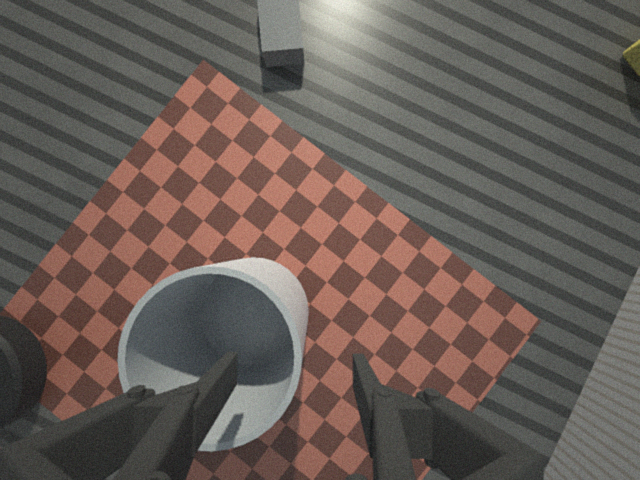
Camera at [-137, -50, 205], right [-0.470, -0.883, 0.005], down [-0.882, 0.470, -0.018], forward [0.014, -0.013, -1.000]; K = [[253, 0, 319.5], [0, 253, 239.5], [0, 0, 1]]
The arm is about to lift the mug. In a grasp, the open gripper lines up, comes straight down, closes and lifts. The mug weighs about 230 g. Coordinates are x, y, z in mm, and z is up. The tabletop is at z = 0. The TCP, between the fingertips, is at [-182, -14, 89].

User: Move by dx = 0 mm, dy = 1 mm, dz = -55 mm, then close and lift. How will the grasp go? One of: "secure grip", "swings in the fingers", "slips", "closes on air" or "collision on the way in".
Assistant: secure grip

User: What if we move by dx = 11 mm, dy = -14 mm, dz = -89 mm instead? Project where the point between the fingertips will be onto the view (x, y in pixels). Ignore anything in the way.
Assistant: [313, 294]

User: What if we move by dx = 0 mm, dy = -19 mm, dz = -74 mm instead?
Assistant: [326, 308]

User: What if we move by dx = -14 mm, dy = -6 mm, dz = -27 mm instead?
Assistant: [320, 361]

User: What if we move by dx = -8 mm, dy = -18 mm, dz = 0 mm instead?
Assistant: [337, 366]
